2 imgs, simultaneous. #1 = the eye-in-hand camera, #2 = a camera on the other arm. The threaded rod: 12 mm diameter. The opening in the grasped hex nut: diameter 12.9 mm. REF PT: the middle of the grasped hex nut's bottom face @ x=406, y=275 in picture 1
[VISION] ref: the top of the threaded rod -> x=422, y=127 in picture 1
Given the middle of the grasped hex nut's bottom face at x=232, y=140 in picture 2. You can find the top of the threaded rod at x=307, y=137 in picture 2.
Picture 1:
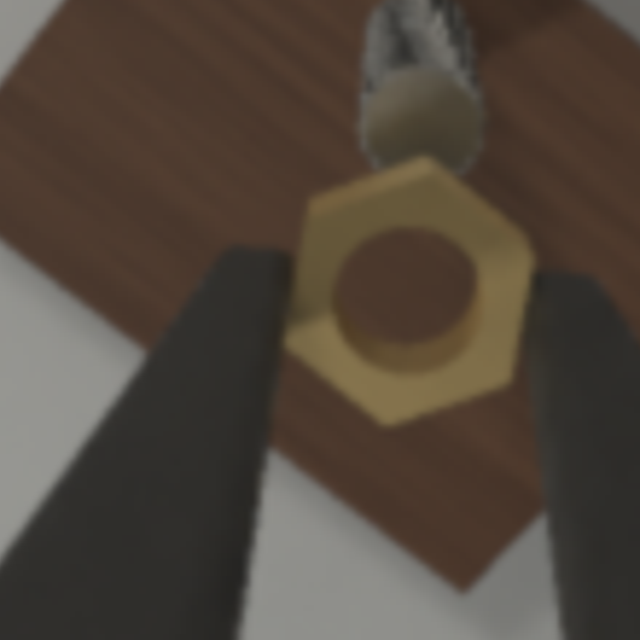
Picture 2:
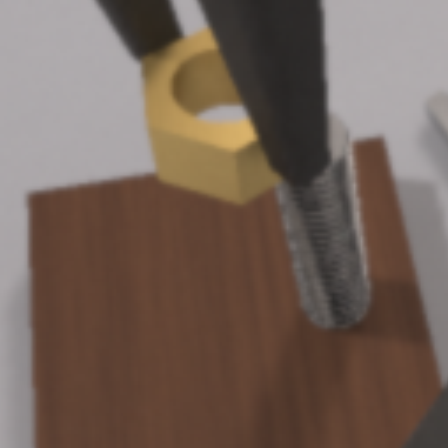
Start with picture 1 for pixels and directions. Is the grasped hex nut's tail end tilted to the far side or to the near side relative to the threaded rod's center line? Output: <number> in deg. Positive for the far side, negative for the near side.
-5.6
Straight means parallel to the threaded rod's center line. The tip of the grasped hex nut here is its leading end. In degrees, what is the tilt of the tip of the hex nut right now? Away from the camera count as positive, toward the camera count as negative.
+5.6°
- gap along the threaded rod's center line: 9 mm
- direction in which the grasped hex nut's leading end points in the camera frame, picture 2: [-0.11, 0.57, 0.81]
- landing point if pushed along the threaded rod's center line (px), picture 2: x=243, y=183
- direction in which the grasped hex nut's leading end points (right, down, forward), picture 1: [0.08, -0.20, 0.98]
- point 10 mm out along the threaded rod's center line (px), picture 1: x=423, y=154
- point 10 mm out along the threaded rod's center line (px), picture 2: x=299, y=90
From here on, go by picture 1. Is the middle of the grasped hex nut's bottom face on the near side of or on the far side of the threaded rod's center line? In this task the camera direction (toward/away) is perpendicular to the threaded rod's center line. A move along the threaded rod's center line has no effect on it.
far side
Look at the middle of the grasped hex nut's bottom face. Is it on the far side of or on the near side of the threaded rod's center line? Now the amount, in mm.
far side, 11 mm
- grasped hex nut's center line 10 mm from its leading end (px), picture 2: x=224, y=85
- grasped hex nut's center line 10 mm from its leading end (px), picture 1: x=408, y=301
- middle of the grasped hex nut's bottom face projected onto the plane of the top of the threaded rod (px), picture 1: x=405, y=245
